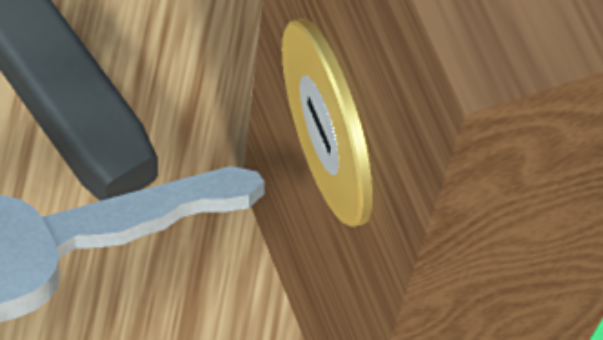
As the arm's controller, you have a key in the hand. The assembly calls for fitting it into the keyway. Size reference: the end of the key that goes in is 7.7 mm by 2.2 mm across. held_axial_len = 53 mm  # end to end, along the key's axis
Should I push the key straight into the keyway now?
Not yet. Tilt the key's back end 2° toward the bottom of the picture and 5° to the far side, pivoting on its tip. Roll it 26° clockwise, as seen from its back end. Shift the key 5 mm toward the top of the picture and 12 mm to the near side. Then slide it straight in.
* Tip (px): [260, 182]
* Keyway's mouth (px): [319, 125]
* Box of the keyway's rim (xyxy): [307, 94, 331, 156]
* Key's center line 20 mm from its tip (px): [123, 220]
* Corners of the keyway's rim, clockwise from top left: [308, 94], [331, 147], [329, 156], [307, 103]
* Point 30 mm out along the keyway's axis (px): [103, 192]
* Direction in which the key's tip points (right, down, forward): [0.95, -0.26, 0.19]
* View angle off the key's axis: 74°
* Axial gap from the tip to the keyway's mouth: 7 mm
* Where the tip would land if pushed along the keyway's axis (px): [311, 167]
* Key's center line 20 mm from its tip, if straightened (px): [122, 226]
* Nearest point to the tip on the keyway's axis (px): [266, 141]
